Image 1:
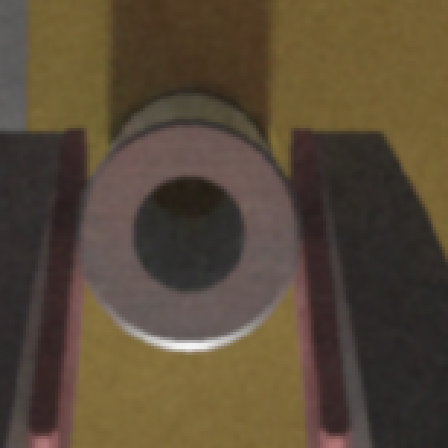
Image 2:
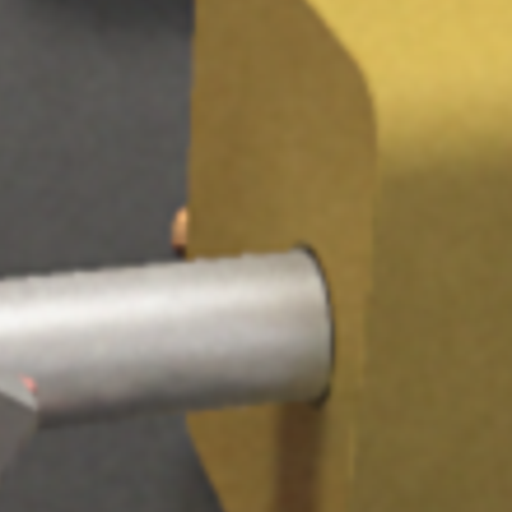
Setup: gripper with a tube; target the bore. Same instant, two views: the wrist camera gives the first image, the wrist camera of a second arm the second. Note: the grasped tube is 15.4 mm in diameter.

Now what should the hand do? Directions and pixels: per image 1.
It's lined up and straight, so slide it straight in.
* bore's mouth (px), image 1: (190, 176)
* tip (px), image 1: (189, 177)
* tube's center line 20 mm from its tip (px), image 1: (189, 196)
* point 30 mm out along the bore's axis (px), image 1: (190, 206)
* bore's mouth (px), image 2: (308, 325)
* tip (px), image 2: (307, 325)
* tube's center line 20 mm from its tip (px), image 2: (119, 345)
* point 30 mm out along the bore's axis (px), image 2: (23, 355)
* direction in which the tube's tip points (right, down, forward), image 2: [0.97, -0.12, 0.22]
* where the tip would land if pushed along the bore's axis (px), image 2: (308, 325)
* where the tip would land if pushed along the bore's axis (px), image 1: (189, 176)
